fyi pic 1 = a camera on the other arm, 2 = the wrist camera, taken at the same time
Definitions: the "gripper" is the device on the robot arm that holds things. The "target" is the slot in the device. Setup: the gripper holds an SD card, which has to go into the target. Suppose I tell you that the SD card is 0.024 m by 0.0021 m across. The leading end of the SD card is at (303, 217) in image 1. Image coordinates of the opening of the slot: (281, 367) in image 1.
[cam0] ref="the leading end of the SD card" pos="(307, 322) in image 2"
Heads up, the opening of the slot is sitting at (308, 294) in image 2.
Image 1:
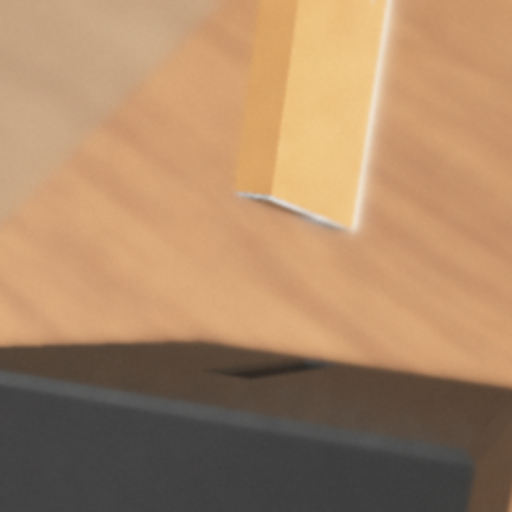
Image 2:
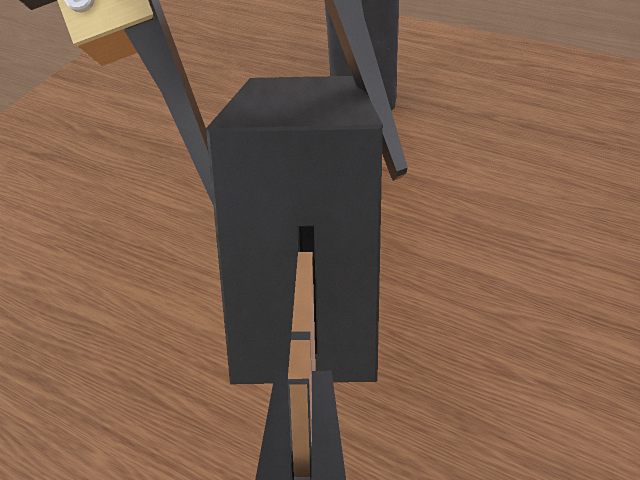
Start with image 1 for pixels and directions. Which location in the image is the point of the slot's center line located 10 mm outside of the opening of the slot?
(305, 209)
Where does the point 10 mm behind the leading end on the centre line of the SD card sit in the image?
(327, 51)
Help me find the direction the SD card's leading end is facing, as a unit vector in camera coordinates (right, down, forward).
[-0.13, 0.98, 0.17]
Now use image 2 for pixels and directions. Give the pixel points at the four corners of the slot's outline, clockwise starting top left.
(299, 227), (313, 227), (317, 354), (303, 355)
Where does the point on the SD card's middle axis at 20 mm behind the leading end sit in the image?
(304, 404)
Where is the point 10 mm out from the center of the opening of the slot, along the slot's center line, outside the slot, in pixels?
(307, 324)
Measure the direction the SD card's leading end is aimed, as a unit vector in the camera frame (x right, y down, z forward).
[0.00, -0.38, 0.93]
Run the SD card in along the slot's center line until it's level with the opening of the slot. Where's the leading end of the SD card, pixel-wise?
(308, 294)
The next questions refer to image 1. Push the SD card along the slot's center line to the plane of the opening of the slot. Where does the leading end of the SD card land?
(281, 367)
